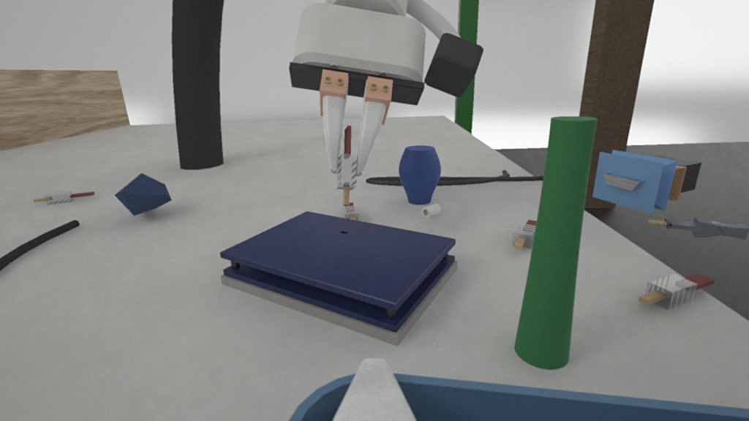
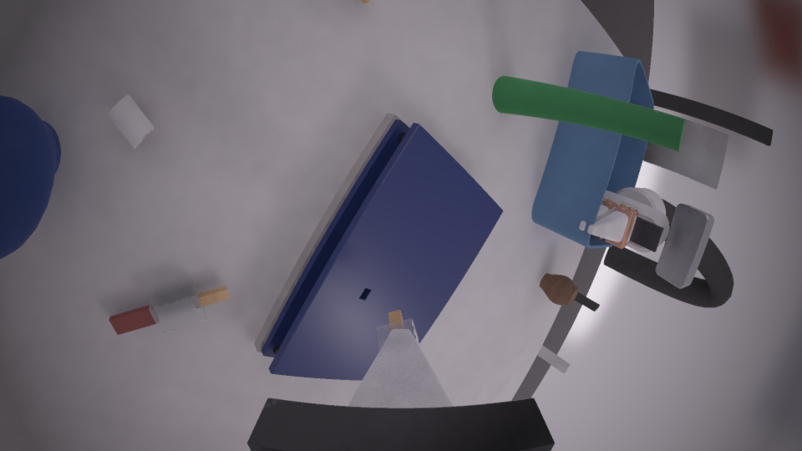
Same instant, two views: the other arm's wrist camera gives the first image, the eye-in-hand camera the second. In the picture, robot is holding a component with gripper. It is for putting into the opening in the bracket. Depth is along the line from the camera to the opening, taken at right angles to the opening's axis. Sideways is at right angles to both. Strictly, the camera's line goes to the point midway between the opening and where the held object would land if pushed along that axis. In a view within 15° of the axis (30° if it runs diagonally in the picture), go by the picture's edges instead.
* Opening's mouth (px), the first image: (343, 232)
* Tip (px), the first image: (345, 205)
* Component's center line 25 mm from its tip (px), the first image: (346, 168)
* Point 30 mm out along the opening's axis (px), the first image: (341, 189)
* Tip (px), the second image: (395, 313)
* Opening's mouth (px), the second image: (365, 294)
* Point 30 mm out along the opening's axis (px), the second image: (406, 336)
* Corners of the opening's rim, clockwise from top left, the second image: (365, 288), (371, 290), (365, 300), (359, 298)
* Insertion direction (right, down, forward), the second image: [-0.58, -0.37, 0.72]
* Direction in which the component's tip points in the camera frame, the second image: [-0.09, -0.34, 0.93]
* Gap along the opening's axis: 19.6 mm
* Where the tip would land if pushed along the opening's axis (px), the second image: (369, 288)
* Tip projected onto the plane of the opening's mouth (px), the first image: (347, 233)

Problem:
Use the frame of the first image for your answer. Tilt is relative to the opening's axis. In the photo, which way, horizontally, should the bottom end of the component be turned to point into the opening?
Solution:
Right

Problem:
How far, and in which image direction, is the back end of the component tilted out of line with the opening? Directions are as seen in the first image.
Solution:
5° to the right

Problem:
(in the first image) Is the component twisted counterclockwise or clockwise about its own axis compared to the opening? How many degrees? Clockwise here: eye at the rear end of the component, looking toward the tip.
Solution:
Can't tell exactly from this view: somewhere between 42° clockwise and 14° clockwise. A closer look or another angle would help.

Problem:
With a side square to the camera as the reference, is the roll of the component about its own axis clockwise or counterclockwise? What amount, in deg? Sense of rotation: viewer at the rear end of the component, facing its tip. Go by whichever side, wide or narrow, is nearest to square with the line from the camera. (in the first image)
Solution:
Hard to tell from this view: probably between 8° counterclockwise and 73° counterclockwise. I'd look again from closer, or from another side.

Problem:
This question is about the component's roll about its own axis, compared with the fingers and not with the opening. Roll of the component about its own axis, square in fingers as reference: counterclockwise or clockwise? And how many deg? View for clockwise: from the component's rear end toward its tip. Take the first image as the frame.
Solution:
Unclear from this view: somewhere between 10° counterclockwise and 38° counterclockwise. A closer look or another angle would help.

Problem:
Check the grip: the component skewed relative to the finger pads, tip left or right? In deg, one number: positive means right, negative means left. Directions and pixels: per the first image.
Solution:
+5

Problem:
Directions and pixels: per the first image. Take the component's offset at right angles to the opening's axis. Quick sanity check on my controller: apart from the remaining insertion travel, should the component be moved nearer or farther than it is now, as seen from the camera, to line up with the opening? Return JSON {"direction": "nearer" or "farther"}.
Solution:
{"direction": "farther"}

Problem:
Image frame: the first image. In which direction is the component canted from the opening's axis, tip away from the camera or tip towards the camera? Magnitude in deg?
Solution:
30° towards

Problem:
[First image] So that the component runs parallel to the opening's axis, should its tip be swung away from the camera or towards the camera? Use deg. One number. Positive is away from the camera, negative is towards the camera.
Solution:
+30
